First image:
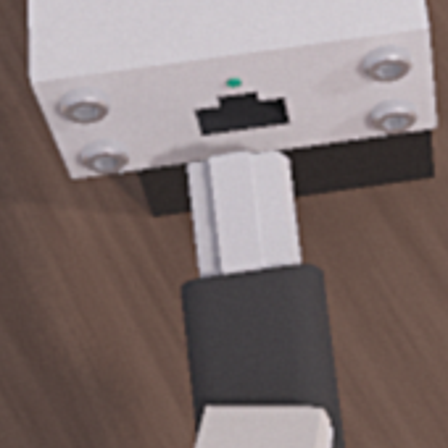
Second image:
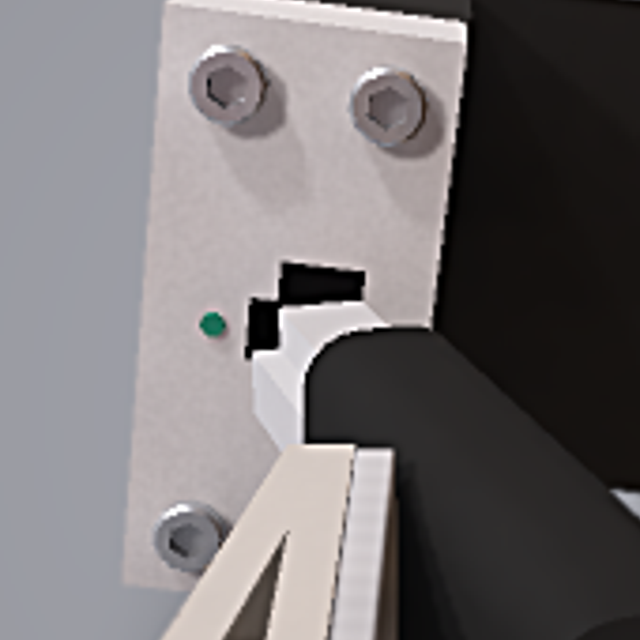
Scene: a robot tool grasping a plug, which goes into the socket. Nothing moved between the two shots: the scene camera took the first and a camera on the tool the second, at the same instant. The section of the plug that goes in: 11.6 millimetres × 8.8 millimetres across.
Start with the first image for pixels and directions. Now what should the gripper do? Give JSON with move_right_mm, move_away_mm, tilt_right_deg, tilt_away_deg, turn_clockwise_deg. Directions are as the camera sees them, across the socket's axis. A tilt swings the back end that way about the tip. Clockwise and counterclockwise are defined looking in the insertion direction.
{"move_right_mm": 1.1, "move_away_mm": -1.0, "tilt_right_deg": -1, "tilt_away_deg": -20, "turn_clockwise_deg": 7}
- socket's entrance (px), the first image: [242, 116]
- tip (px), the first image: [238, 160]
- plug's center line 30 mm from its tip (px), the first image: [265, 392]
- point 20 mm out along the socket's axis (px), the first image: [256, 251]
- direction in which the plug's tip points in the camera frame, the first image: [-0.14, -0.97, 0.19]
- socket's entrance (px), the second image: [316, 336]
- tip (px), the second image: [320, 373]
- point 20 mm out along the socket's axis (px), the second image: [294, 415]
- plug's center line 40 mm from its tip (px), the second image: [512, 601]
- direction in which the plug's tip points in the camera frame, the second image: [-0.36, -0.35, 0.86]
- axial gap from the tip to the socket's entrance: 5.9 mm
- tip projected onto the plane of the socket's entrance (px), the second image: [326, 351]
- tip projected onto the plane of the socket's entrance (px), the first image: [234, 121]
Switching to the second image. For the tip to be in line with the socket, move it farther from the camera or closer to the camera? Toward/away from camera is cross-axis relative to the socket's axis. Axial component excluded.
closer
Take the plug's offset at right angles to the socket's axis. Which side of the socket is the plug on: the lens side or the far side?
the far side
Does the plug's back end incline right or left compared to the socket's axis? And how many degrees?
right, 20°
